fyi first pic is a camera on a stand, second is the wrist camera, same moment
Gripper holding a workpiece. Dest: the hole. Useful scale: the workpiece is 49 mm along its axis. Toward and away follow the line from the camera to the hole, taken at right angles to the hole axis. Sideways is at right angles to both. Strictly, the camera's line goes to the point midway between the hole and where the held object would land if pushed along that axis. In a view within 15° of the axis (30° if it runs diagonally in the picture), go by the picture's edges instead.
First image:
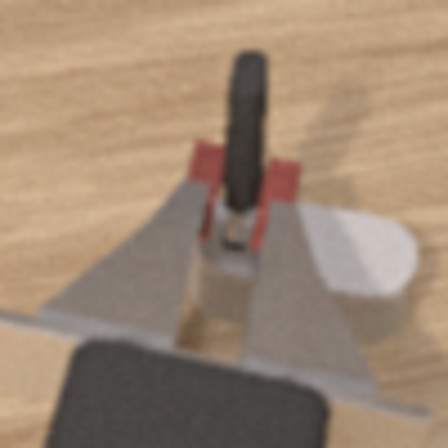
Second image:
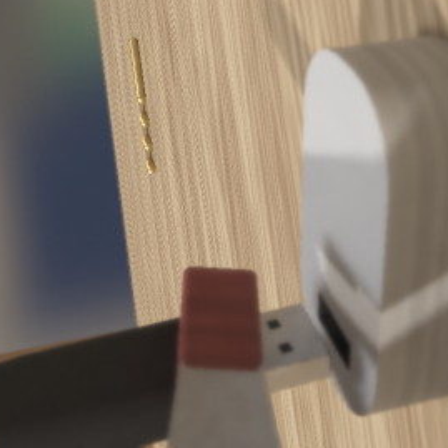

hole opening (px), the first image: [236, 232]
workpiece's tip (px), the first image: [241, 227]
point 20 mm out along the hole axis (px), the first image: [244, 172]
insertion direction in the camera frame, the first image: [-0.12, 0.79, 0.59]
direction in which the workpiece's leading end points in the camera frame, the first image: [-0.07, 0.80, 0.60]
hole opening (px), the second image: [333, 330]
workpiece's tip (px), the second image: [315, 338]
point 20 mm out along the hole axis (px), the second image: [208, 356]
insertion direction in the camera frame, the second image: [0.97, -0.12, 0.23]
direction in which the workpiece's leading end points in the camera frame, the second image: [0.96, -0.17, 0.22]
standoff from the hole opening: 4 mm
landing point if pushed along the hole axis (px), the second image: [339, 333]
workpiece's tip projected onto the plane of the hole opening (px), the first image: [239, 238]

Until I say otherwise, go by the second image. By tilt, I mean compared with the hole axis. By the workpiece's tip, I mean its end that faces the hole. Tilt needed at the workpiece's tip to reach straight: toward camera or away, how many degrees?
Away, 2°

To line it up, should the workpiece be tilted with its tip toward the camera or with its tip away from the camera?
Tilt it 2° with its tip away from the camera.

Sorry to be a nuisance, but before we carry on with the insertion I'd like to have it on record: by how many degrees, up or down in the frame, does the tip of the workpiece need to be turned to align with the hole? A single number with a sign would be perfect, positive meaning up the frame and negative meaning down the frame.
-2°

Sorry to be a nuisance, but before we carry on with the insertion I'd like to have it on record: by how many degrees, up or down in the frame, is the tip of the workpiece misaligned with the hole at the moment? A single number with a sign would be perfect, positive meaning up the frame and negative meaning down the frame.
+2°

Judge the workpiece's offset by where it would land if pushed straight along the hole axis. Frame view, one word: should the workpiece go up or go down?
up

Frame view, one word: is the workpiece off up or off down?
down

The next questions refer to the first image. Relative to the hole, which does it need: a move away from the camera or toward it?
away

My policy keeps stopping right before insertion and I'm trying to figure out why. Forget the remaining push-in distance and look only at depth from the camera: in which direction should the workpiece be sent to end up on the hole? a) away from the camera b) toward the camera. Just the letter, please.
a
